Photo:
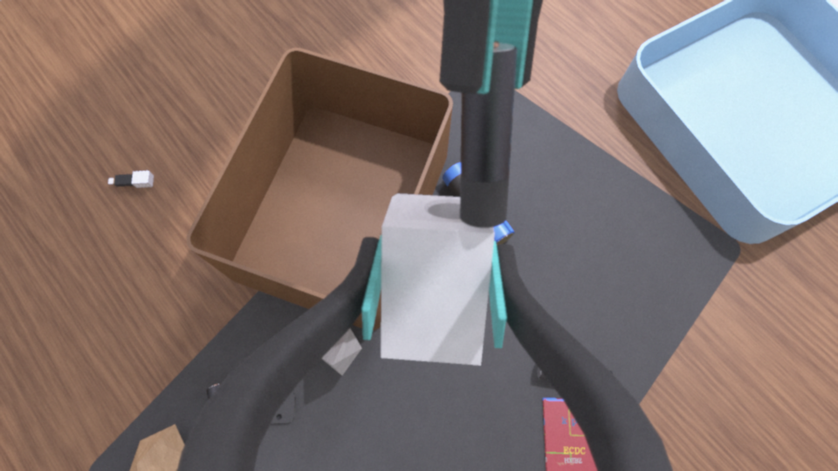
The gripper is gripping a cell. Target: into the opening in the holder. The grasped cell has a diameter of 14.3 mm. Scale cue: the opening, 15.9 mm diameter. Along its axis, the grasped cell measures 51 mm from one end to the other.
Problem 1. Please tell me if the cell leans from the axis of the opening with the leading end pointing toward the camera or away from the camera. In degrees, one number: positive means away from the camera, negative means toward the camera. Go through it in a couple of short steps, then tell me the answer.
If it were straight, the cell would be seen about 68° from end-on
It's seen about 63° from end-on
Its rear end leans 68 - 63 = 5° toward the camera, so its leading end points away from the camera
=> +5
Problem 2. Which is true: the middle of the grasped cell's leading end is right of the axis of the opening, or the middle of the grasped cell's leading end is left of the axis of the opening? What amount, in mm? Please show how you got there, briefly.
Leading end at (483, 218), opening at (452, 208)
Gap along the axis ≈ 0.8 mm
Pushed straight in, it lands at (482, 220)
Its miss has a component of 31.6 px right
Scale that way ≈ 3.18 px/mm
Offset = 31.6 / 3.18 = 9.9 mm
=> right, 9.9 mm
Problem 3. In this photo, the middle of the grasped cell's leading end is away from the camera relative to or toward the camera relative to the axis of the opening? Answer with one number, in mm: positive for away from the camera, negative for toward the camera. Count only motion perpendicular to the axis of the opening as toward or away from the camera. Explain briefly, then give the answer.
Leading end at (483, 218), opening at (452, 208)
Gap along the axis ≈ 0.8 mm
Pushed straight in, it lands at (482, 220)
Its miss has a component of 9.5 px toward the camera
Scale that way ≈ 1.16 px/mm
Offset = 9.5 / 1.16 = 8.2 mm
=> -8.2
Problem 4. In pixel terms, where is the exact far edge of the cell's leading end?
(483, 208)
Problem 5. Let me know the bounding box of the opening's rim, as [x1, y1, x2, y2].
[427, 200, 476, 217]
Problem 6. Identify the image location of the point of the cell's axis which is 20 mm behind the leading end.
(485, 156)
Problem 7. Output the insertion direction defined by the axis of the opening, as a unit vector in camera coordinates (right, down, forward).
[-0.03, 0.91, 0.41]
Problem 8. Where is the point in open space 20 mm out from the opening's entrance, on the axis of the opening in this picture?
(456, 148)
